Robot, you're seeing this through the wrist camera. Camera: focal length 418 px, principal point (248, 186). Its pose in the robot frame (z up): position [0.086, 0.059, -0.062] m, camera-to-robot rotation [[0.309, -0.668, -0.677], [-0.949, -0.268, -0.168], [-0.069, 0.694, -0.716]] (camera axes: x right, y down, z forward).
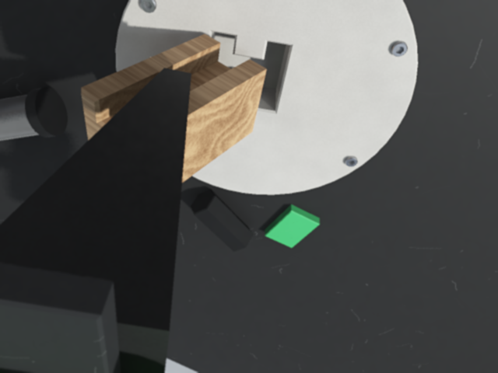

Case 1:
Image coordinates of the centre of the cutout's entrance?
(245, 74)
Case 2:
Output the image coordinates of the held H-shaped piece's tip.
(231, 83)
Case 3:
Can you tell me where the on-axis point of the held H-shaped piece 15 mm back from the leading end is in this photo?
(209, 96)
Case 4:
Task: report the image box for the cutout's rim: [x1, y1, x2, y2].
[205, 33, 289, 110]
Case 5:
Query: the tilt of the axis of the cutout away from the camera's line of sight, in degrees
29
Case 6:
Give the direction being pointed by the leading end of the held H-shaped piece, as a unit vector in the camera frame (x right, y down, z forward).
[0.60, -0.51, 0.61]
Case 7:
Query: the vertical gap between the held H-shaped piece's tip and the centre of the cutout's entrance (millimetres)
10
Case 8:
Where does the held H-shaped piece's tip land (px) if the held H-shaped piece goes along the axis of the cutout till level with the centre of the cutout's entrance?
(233, 73)
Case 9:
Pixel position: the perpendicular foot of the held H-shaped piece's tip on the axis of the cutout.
(243, 85)
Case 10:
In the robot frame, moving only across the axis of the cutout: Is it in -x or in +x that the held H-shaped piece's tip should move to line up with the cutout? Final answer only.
+x
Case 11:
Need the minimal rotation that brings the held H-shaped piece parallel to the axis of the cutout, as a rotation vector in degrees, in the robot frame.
[33, 7, 0]
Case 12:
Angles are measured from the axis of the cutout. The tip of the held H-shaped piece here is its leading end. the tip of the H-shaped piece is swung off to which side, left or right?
right
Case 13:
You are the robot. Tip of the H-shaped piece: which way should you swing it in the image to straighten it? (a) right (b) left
b
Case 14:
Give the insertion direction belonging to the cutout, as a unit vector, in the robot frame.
[0.00, 0.00, -1.00]
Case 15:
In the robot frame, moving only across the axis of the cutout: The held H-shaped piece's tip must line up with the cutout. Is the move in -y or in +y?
-y
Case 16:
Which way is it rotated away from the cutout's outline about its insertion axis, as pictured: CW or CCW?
CW
